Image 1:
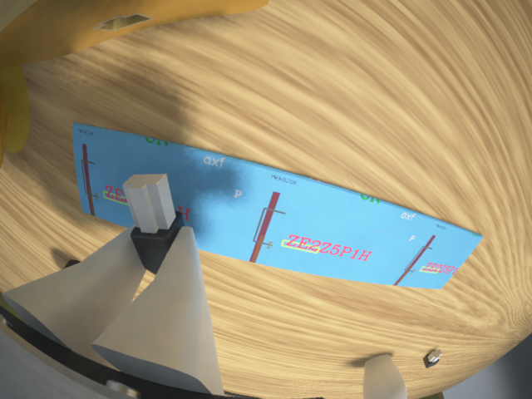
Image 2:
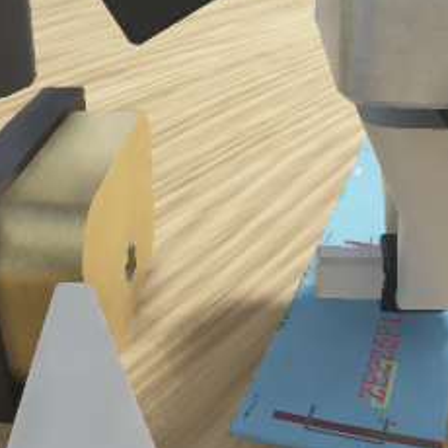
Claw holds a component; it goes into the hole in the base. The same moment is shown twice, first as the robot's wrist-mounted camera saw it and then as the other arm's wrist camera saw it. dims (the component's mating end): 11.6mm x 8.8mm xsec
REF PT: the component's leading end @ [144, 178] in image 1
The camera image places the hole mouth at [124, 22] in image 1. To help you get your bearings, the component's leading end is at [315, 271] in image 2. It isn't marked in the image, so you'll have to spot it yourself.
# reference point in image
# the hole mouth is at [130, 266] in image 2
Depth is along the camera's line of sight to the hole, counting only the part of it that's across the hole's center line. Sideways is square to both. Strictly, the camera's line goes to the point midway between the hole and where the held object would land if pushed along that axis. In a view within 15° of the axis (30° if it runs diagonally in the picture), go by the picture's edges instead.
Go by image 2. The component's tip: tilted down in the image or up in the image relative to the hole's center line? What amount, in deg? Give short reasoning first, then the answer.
Tip at [315, 271]
10 mm back along its center line: [359, 272]
If it were straight, that would be at [359, 272]
The difference has a component of 0.1 px up in the image
At about 4.38 px/mm, that's 0.1 / 4.38 = 0.0 mm
Its rear end leans asin(0.0 / 10) = 0° that way
Answer: 0°
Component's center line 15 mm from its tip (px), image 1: [155, 222]
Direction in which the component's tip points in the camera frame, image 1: [0.00, -0.86, -0.51]
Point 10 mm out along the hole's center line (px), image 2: [173, 268]
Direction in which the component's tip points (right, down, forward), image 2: [-0.99, -0.02, 0.13]
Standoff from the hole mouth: 42.7 mm
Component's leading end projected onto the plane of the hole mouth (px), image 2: [130, 266]
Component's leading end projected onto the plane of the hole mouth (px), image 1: [124, 22]
